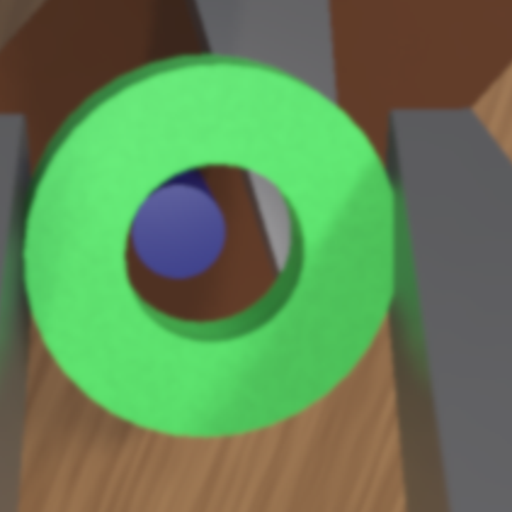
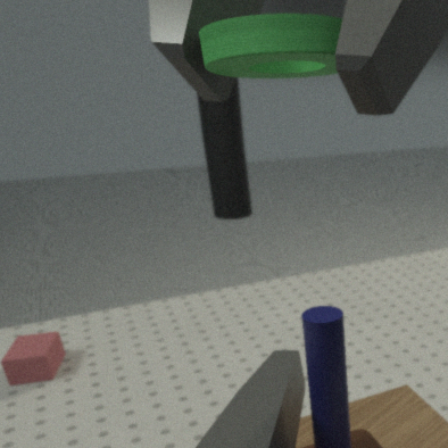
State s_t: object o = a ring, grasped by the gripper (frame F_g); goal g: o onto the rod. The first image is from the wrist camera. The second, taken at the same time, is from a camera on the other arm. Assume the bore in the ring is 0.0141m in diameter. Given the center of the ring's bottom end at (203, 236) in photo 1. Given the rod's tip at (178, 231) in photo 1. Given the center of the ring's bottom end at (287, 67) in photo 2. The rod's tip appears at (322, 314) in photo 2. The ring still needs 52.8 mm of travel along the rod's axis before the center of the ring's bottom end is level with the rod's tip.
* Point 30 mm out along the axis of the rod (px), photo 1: (186, 264)
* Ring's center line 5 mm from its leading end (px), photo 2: (283, 37)
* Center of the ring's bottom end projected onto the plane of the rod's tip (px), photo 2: (310, 321)
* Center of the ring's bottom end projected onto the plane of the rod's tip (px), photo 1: (185, 186)

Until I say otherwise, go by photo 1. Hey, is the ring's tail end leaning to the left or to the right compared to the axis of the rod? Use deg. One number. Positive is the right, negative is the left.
7

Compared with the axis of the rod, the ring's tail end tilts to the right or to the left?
Right

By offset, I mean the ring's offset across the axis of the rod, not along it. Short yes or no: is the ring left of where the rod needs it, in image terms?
No

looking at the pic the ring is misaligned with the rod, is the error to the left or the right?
to the right

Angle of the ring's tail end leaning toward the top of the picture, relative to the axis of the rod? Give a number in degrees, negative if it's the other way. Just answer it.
-8

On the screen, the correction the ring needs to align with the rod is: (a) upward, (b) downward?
(b) downward

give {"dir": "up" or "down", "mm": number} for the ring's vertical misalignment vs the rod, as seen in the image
{"dir": "up", "mm": 4.8}
